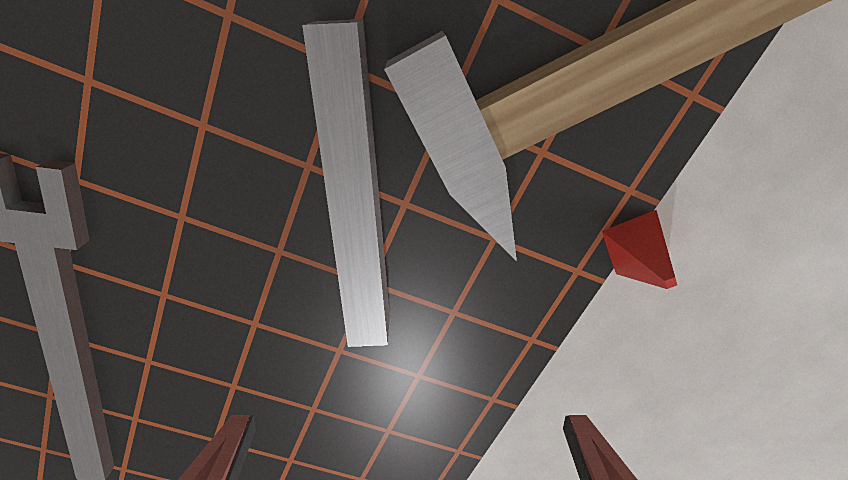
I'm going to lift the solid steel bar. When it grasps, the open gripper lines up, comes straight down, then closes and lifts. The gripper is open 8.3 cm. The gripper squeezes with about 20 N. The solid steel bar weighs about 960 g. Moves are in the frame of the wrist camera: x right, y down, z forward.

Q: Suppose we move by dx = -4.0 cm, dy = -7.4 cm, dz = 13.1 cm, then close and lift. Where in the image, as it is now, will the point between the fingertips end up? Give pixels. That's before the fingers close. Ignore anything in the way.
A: [342, 194]

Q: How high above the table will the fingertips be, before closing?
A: 1.5 cm

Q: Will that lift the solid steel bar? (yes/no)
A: yes

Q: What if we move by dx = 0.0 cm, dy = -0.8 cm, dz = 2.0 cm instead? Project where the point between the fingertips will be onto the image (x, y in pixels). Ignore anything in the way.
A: [413, 373]
